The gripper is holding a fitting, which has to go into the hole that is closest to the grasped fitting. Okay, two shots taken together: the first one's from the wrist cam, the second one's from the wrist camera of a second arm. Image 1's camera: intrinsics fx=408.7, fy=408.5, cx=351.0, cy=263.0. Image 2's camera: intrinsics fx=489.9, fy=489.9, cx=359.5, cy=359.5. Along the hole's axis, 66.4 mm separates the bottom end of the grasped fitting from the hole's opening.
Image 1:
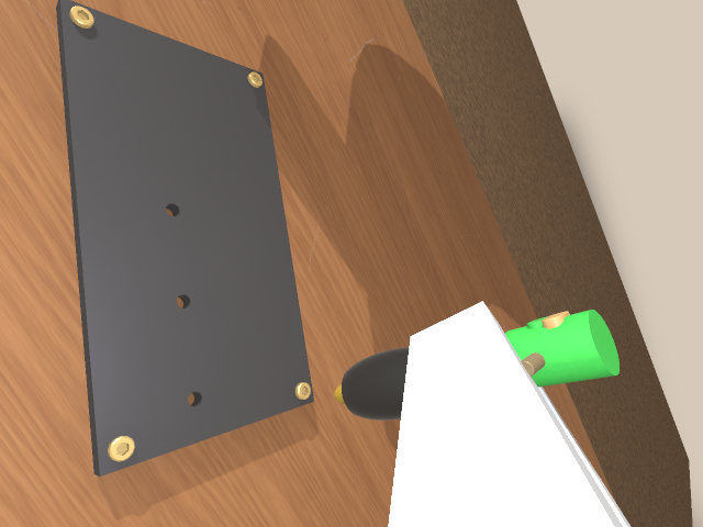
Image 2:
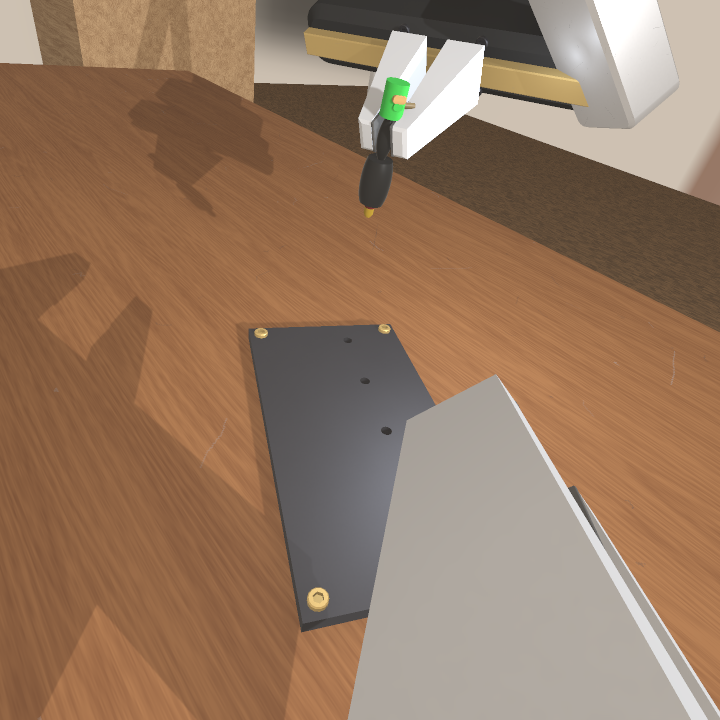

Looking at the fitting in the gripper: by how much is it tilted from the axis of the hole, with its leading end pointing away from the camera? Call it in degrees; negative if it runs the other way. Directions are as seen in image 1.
2

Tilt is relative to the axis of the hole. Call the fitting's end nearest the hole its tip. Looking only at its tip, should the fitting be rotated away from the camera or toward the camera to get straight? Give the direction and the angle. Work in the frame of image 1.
Toward the camera, 2°
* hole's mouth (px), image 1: (195, 399)
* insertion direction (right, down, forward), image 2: [-0.15, 0.78, 0.60]

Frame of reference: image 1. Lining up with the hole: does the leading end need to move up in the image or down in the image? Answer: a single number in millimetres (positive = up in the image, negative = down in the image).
-1
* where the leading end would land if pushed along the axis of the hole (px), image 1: (197, 396)
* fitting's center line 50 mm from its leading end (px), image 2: (396, 90)
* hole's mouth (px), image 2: (347, 340)

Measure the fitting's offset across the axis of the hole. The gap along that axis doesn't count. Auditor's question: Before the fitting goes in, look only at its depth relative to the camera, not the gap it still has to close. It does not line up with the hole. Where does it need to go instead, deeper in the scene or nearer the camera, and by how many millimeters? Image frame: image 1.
Nearer the camera, 1 mm

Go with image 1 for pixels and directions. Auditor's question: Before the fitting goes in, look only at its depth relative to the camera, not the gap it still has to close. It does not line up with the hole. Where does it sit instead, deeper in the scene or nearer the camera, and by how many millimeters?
Deeper in the scene, 1 mm
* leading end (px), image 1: (338, 395)
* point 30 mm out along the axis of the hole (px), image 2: (356, 289)
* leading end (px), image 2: (367, 216)
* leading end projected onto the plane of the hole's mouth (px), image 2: (346, 341)

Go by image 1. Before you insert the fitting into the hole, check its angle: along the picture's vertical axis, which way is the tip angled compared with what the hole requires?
Down

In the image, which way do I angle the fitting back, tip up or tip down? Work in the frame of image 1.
Tip up
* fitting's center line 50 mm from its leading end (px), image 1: (581, 346)

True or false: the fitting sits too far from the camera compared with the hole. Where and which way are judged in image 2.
False

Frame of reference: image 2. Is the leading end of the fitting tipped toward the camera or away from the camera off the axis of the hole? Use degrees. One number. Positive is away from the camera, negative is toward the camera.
7
